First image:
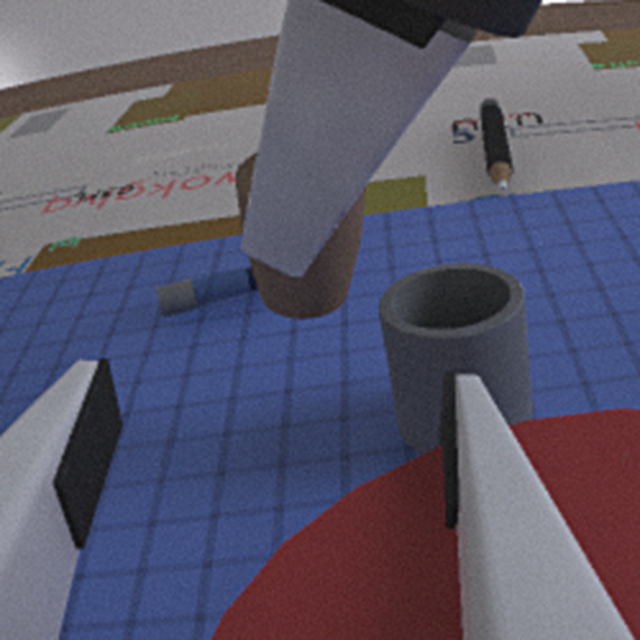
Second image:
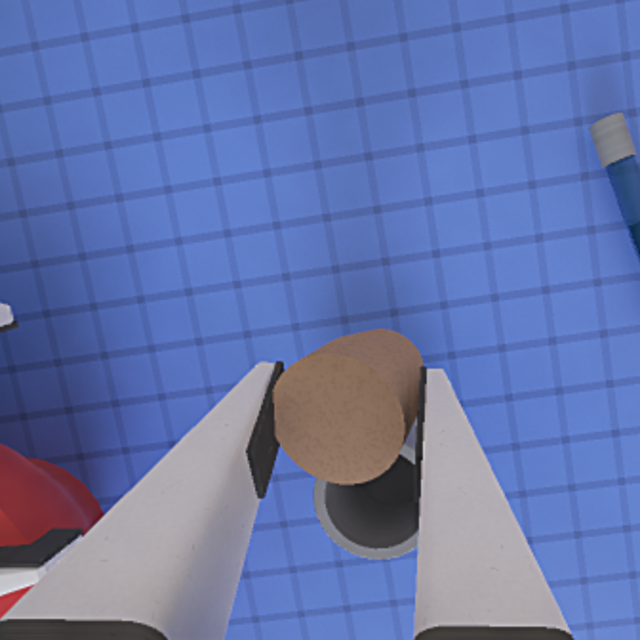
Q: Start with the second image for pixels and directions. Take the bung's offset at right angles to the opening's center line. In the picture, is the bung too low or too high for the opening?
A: It's too high in the picture.

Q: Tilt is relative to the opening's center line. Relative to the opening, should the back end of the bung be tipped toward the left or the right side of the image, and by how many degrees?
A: Toward the right side, 8 degrees

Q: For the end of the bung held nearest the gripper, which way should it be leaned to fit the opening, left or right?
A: right

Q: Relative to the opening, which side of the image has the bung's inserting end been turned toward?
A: Right

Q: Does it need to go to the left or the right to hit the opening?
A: left

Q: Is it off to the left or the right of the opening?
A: right

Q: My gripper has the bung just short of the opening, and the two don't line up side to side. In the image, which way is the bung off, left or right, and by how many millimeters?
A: Right, 3 mm

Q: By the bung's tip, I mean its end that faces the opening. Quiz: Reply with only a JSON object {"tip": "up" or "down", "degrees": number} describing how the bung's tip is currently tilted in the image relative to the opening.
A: {"tip": "up", "degrees": 11}

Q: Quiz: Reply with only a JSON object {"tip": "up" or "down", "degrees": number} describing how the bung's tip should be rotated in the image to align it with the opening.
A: {"tip": "down", "degrees": 11}

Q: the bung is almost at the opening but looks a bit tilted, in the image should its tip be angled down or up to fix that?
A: its tip should be angled down.
